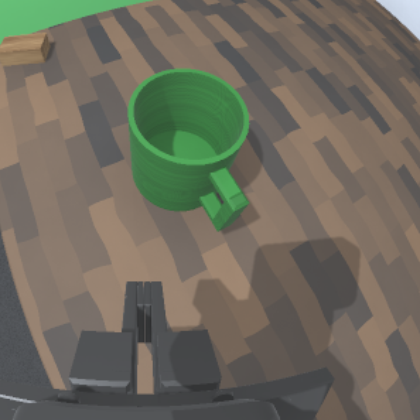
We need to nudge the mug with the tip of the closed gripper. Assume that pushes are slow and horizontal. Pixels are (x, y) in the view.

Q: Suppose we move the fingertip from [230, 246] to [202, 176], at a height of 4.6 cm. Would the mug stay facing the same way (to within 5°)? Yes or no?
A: Yes
